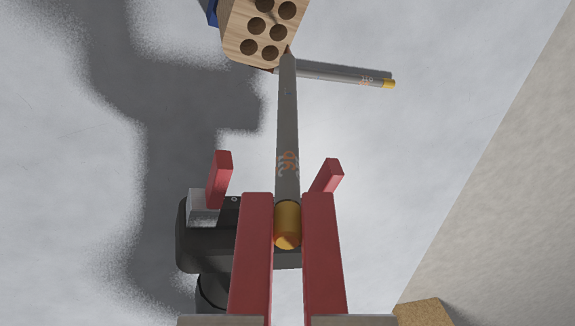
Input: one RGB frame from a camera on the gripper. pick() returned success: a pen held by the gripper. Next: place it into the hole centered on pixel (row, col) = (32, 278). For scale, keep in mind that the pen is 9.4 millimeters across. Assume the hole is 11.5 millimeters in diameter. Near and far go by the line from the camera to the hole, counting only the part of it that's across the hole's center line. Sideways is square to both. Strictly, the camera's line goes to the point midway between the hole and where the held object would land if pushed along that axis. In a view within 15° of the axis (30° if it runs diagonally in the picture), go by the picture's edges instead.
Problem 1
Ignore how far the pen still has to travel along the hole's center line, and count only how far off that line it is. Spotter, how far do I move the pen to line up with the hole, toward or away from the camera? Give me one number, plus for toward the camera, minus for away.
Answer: +5 mm
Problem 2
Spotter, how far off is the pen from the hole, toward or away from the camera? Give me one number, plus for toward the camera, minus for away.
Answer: -5 mm
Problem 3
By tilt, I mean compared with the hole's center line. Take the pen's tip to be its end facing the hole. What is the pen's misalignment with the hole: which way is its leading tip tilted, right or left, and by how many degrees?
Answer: Right, 10 degrees
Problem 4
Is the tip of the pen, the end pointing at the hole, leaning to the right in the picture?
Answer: Yes
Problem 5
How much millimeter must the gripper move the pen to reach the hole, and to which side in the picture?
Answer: 2 mm to the left
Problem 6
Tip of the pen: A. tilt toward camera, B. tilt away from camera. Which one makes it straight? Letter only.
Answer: A
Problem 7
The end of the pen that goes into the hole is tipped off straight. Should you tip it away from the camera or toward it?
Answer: toward
